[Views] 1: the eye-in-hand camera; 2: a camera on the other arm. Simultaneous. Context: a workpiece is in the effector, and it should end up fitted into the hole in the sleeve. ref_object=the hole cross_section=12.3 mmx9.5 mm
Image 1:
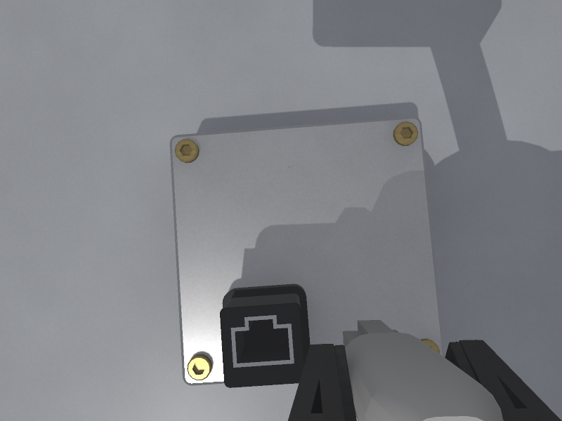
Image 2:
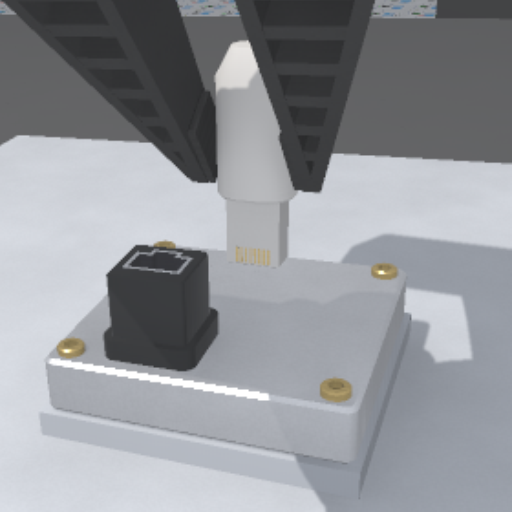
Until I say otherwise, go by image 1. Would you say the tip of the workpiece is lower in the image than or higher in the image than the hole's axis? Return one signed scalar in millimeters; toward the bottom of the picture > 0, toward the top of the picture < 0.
-1.1
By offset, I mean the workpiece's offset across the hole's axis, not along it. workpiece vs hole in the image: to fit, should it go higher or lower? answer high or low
low
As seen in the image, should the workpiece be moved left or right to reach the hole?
Left
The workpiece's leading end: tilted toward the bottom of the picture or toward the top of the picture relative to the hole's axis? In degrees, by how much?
Down, 1.0°
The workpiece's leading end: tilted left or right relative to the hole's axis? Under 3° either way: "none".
none
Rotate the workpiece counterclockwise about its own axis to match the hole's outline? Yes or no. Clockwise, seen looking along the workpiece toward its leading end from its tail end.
Yes
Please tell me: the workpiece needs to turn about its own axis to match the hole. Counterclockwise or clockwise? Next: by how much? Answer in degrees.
Counterclockwise, 2.3°
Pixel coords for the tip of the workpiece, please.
(369,345)
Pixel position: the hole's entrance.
(262,345)
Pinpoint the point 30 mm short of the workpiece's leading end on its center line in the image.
(409,396)
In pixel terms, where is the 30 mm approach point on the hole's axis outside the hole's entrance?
(249,396)
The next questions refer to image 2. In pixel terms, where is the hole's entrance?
(157,262)
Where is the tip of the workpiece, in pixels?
(257,259)
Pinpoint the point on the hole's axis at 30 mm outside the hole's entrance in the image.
(149,136)
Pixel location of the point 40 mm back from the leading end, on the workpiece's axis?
(257,74)
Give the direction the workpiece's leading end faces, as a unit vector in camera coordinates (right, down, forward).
[0.07, 0.90, 0.43]
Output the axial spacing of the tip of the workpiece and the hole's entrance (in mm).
3.7 mm
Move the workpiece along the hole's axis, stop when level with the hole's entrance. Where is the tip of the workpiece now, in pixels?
(257,275)
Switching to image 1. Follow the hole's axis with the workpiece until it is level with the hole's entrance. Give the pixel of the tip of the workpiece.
(366,341)
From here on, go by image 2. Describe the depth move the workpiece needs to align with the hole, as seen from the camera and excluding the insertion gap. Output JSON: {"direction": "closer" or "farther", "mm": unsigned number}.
{"direction": "farther", "mm": 8.7}
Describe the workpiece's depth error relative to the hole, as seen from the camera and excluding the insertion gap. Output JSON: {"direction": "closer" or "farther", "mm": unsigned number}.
{"direction": "closer", "mm": 8.7}
